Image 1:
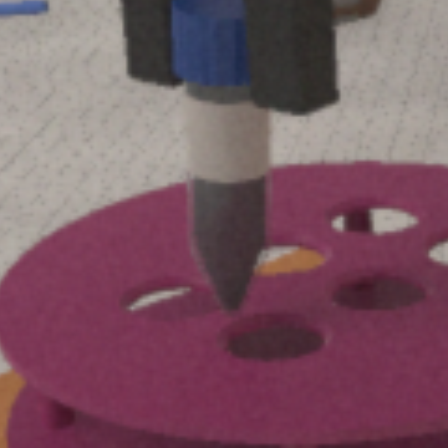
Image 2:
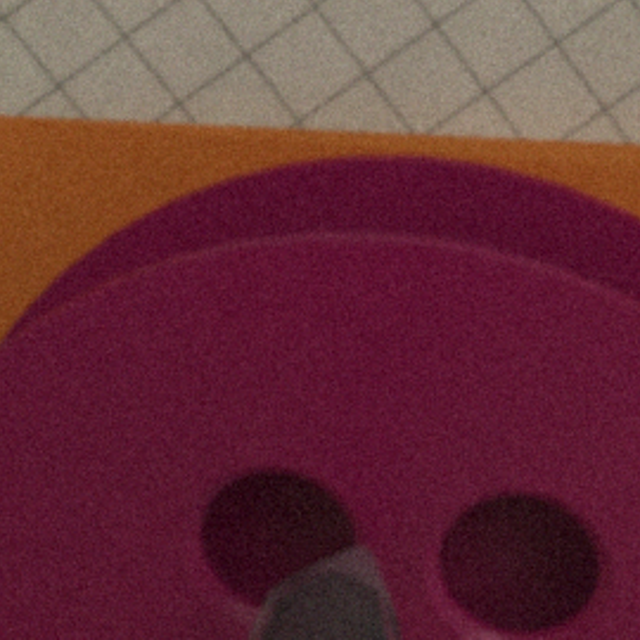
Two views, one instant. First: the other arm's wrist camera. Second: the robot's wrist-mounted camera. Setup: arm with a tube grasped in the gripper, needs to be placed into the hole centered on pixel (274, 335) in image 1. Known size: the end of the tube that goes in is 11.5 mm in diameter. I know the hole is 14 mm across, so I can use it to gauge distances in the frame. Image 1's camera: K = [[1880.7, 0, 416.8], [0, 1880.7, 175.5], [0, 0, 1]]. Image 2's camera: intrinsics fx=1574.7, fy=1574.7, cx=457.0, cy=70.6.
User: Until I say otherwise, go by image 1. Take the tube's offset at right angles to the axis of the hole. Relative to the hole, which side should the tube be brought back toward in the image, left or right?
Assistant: Right
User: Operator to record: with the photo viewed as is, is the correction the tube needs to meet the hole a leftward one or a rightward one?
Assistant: Rightward
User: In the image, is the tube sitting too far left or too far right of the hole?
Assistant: Left
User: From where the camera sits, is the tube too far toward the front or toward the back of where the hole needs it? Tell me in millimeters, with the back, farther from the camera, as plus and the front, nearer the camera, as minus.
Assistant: +5 mm
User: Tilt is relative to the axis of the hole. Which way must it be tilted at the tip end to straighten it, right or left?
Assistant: right
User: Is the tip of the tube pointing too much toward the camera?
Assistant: No
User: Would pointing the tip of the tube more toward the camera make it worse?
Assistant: No
